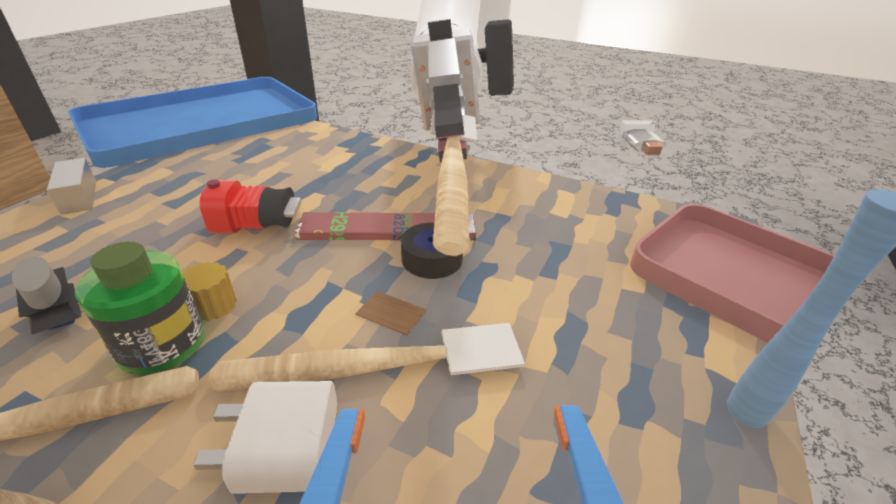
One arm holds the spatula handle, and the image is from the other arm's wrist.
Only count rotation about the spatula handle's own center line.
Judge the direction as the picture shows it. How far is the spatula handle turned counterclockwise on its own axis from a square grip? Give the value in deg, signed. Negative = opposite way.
-19
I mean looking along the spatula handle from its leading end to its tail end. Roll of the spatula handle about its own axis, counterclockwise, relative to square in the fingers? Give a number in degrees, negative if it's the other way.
-19
